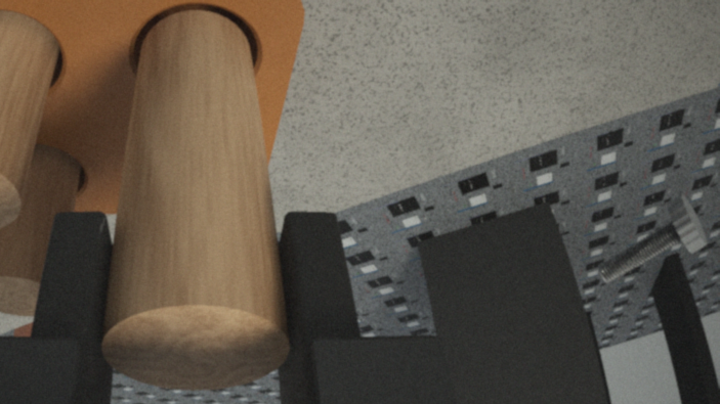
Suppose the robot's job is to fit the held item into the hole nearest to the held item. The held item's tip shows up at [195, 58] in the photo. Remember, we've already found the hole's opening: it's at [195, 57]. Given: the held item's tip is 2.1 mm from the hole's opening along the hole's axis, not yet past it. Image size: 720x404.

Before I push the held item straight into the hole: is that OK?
Not yet. Tilt the held item's back end 8° away from the camera, pivoting on its leading end. Then slide it straight in.
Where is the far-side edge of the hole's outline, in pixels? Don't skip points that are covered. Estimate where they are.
[196, 101]
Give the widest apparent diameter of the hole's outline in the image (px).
125 px
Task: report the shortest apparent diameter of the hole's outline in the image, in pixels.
94 px
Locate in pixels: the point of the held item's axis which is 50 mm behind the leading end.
[195, 190]
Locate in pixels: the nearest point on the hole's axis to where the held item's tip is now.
[195, 61]
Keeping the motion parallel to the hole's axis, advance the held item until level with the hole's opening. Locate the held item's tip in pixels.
[195, 53]
